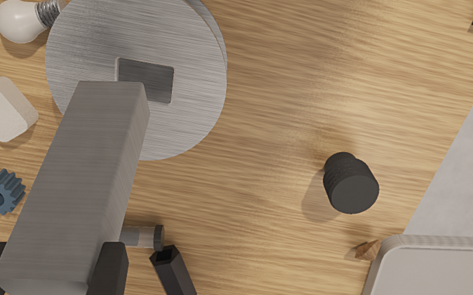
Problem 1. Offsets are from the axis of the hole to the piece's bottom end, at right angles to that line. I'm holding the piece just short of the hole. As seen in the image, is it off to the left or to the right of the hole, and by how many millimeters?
To the left, 7.5 mm
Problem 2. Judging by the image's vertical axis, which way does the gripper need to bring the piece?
Down
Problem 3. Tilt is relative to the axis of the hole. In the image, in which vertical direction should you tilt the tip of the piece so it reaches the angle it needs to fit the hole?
Down
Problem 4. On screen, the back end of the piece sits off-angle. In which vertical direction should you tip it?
Up
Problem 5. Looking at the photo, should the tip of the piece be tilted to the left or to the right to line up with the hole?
To the left.
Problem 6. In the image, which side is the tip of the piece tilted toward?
Right
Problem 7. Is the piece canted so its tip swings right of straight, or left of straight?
Right
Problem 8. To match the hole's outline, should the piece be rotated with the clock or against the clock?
with
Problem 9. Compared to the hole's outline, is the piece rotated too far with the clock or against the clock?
against
